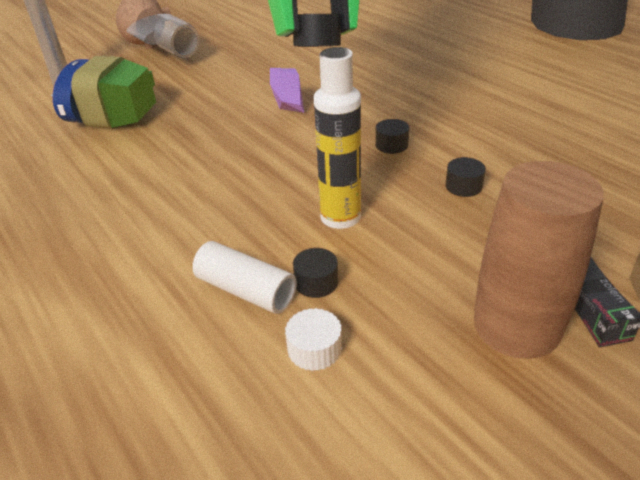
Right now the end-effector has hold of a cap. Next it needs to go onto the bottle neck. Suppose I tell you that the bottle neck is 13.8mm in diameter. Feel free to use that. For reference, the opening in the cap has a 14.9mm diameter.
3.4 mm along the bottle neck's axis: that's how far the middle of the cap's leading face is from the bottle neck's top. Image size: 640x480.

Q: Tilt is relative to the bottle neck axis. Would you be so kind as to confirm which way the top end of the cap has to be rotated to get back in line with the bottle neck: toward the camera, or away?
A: Toward

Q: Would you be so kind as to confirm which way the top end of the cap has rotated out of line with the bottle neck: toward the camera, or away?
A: Away

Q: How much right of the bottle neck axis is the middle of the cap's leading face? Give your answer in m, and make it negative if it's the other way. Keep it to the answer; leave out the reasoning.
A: -0.0078

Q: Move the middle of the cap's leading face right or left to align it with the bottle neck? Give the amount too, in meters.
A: Right, 0.0078 m

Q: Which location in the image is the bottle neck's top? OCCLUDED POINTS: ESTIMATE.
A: (336,53)

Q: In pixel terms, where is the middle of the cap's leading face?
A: (317,45)

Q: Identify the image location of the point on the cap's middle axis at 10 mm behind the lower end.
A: (316,20)

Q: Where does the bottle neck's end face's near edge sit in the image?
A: (336,59)

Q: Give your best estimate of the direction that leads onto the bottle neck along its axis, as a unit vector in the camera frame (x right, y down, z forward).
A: [0.05, 0.77, 0.64]

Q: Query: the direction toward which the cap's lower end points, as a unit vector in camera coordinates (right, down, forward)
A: [0.02, 0.94, 0.35]

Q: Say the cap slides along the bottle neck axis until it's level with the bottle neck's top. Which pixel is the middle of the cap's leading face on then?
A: (317,53)
